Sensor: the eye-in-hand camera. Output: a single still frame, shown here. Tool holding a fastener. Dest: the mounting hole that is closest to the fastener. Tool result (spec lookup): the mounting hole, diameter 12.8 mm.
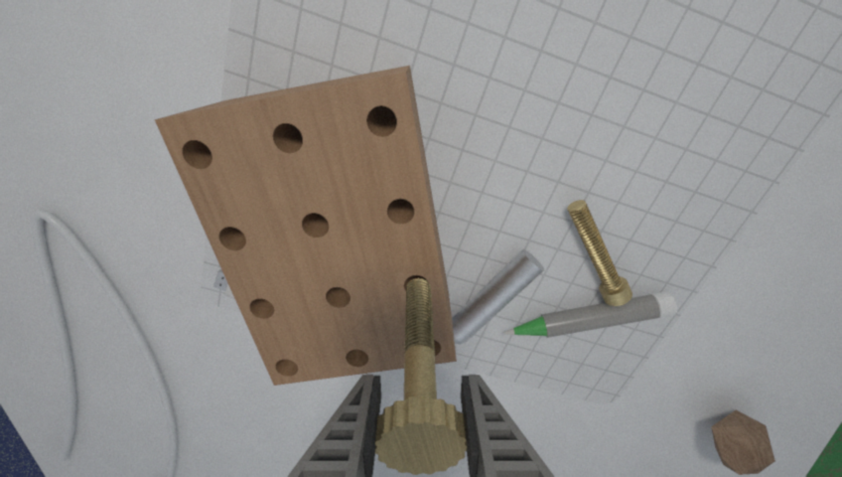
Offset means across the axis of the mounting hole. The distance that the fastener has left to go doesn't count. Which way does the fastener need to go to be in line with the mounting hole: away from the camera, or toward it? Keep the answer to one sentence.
It needs to go away from the camera.
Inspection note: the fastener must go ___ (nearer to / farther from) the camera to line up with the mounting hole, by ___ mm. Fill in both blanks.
Farther from, 5.5 mm
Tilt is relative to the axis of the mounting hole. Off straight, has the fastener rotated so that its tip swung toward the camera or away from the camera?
Toward the camera
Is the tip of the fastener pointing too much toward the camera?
Yes
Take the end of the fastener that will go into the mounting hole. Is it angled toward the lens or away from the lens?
Toward the lens
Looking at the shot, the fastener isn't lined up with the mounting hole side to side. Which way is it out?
Right
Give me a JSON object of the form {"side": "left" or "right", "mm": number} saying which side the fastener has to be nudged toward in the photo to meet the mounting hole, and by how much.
{"side": "left", "mm": 1.0}
